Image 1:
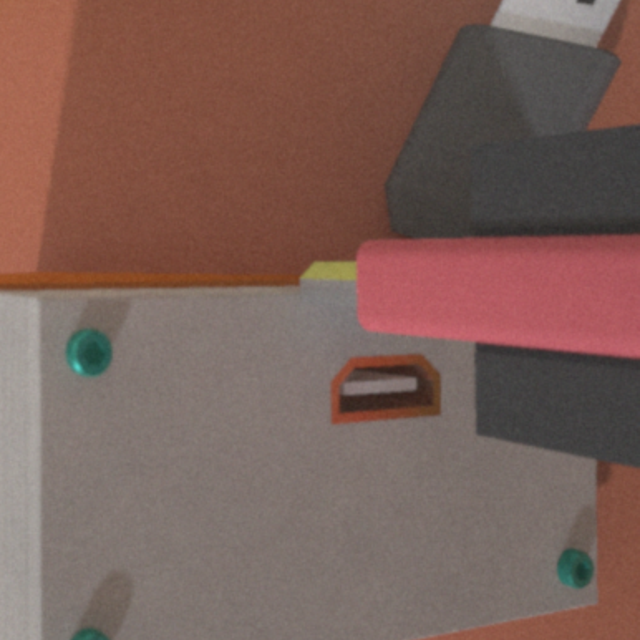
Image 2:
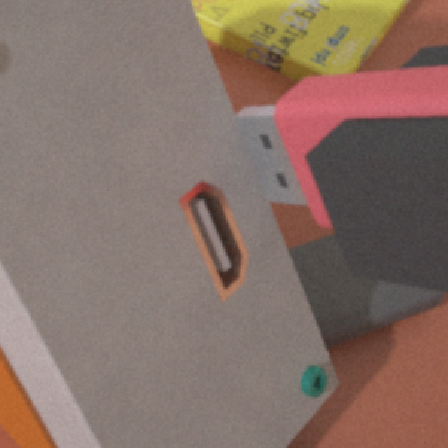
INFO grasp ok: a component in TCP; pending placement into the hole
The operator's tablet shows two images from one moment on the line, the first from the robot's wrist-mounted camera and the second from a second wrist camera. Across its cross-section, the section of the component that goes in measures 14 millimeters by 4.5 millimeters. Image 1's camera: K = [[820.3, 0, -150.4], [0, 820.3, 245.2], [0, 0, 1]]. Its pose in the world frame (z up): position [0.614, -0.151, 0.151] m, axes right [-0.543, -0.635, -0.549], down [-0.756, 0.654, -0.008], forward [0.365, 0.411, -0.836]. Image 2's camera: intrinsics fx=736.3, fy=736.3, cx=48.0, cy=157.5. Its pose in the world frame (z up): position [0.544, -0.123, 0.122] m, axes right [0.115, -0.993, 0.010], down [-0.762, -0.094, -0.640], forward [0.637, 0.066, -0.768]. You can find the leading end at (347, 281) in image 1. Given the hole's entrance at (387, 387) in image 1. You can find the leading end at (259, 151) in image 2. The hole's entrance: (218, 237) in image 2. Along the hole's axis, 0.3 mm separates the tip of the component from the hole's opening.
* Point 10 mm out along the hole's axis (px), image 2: (276, 247)
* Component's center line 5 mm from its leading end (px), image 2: (288, 152)
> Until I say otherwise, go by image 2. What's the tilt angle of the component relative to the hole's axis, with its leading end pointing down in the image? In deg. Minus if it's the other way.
1
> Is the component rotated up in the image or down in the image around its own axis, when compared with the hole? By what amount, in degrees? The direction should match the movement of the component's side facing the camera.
Down, 1°
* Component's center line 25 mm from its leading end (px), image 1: (608, 290)
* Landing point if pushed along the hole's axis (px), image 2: (258, 151)
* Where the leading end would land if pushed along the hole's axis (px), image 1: (345, 281)
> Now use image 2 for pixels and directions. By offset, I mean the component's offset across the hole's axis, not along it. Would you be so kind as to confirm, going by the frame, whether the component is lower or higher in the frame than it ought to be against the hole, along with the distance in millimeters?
Higher, 12.4 mm
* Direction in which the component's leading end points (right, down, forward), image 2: [-0.53, -0.03, 0.85]
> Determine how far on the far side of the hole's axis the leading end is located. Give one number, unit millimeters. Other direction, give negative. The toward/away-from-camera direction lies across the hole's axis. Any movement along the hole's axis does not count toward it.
6.1
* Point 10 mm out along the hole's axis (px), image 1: (477, 402)
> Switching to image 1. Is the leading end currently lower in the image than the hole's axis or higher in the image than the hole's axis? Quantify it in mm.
Higher, 11.6 mm
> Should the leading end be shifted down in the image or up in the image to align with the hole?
Down
